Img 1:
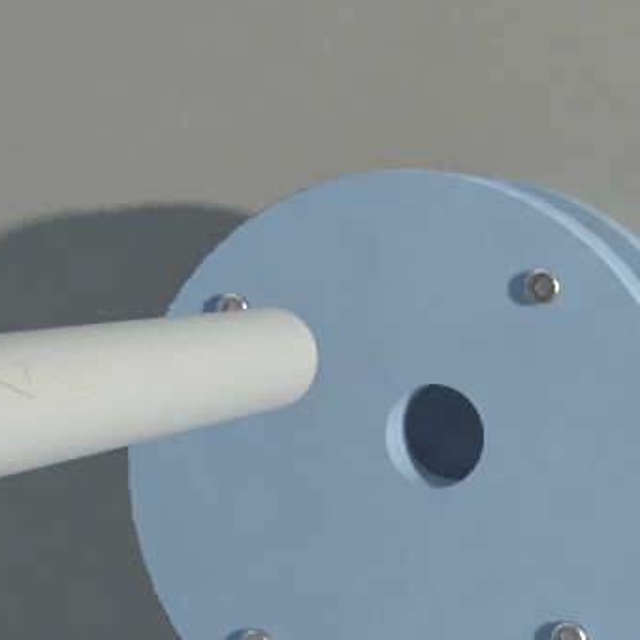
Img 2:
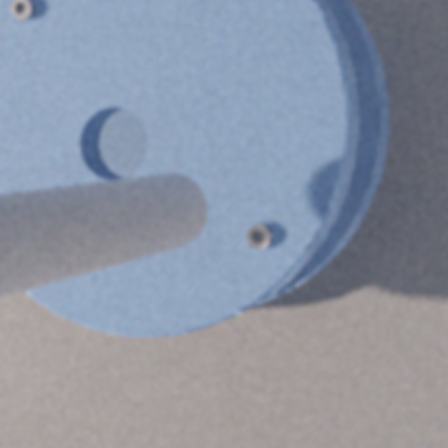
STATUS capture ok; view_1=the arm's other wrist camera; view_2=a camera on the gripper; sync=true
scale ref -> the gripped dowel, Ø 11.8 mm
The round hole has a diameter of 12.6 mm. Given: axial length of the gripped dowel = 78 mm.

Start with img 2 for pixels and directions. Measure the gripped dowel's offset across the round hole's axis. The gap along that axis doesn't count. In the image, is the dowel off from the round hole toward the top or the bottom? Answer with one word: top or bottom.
bottom
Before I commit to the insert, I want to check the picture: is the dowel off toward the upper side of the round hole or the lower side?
It's off toward the lower side in the picture.
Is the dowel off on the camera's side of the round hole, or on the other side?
the camera's side
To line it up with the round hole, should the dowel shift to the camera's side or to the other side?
the other side
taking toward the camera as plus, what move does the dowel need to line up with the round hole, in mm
-14.9 mm
